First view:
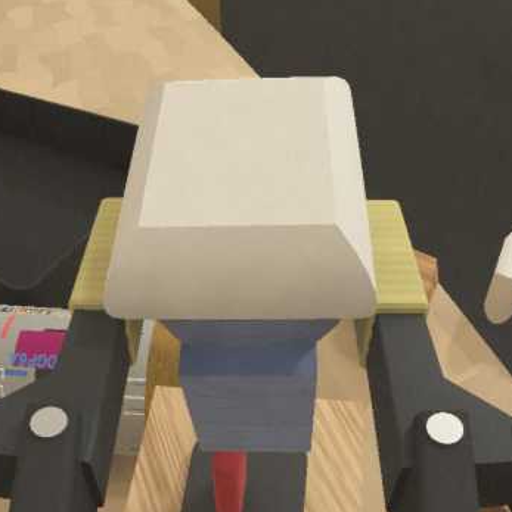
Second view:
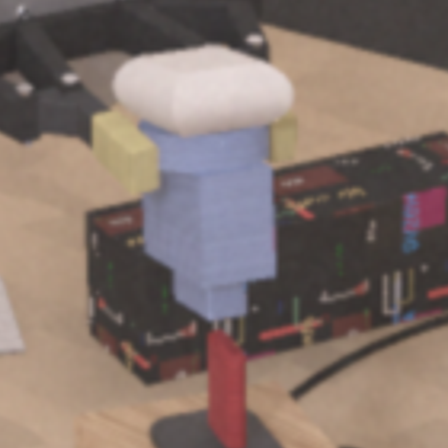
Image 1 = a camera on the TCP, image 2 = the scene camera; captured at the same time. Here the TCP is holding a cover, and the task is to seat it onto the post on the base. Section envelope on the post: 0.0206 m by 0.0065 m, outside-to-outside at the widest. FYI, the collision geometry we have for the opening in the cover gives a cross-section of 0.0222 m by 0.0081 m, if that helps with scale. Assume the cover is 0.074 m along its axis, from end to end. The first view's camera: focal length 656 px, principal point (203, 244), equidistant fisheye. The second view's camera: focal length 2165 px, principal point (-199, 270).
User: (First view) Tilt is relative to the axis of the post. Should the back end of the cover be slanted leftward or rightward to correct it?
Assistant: It should be slanted rightward.
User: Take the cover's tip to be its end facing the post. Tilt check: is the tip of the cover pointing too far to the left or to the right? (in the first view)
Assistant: right
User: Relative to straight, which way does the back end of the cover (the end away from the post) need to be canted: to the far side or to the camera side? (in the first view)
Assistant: Far side
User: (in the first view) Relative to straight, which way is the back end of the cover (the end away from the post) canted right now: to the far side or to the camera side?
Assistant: Camera side
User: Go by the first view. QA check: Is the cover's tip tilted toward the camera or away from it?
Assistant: The tip is tilted 9° away from the camera.
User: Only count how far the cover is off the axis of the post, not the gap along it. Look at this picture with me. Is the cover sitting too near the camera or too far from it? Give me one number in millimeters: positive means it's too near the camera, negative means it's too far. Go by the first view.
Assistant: -4.9 mm
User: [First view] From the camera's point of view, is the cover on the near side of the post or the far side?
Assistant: The far side.
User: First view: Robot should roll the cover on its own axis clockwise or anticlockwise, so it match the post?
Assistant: clockwise
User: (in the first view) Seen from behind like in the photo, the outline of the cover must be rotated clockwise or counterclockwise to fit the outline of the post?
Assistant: clockwise
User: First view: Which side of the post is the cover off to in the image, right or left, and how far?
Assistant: Right, 7.9 mm
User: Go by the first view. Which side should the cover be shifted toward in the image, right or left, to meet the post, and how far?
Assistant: Left, 7.9 mm
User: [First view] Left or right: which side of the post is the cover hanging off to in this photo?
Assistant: right
